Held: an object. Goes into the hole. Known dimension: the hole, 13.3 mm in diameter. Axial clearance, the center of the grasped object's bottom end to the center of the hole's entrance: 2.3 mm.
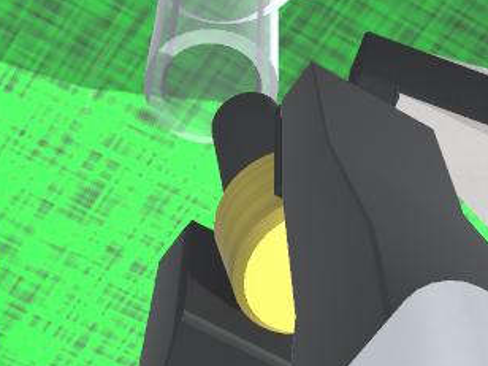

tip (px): [246, 124]
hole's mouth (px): [211, 87]
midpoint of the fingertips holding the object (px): [293, 197]
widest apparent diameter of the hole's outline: 102 px
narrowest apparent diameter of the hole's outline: 86 px
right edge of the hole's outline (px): [261, 90]
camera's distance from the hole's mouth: 16.3 cm
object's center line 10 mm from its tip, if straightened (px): [244, 172]
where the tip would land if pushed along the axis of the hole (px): [247, 113]

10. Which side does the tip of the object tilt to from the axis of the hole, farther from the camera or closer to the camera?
farther

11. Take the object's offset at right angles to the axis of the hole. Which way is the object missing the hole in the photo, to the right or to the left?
It's missing it to the right.

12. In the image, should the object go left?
Yes

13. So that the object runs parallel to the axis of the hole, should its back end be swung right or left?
left

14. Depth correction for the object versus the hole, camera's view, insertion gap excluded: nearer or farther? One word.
nearer

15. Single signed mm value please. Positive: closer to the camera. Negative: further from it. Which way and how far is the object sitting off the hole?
-4
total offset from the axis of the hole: 6 mm
